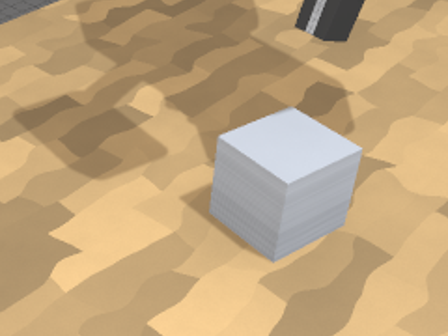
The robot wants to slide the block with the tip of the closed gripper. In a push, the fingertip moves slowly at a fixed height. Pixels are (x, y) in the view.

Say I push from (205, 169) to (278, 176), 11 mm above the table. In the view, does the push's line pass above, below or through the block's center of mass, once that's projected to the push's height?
Above it

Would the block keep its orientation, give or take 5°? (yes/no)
no
